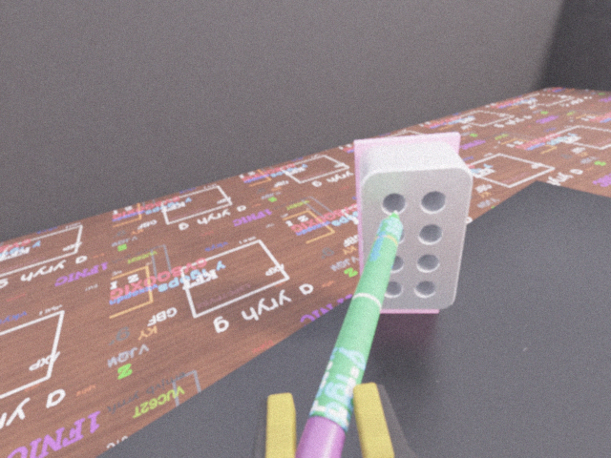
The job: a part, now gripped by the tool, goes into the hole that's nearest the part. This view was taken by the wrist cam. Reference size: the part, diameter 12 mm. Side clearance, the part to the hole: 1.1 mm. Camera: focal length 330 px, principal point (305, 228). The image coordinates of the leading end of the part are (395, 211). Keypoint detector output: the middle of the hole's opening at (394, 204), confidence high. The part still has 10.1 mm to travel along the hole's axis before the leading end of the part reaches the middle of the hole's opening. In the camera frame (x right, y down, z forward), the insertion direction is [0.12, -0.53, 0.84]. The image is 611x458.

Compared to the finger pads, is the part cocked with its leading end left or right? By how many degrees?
Right, 25 degrees
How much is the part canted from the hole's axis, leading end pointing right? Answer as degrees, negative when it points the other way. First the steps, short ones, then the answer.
Leading end at (395, 211)
50 mm back along its center line: (378, 265)
If it were straight, that would be at (408, 264)
The difference has a component of 29.3 px left
At about 2.21 px/mm, that's 29.3 / 2.21 = 13.3 mm
Its rear end leans asin(13.3 / 50) = 15° that way, so its leading end points right
Answer: +15
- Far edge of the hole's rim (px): (396, 213)
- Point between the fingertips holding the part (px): (322, 399)
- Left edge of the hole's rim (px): (382, 206)
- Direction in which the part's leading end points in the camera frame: [0.37, -0.55, 0.75]
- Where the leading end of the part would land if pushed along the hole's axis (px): (394, 203)
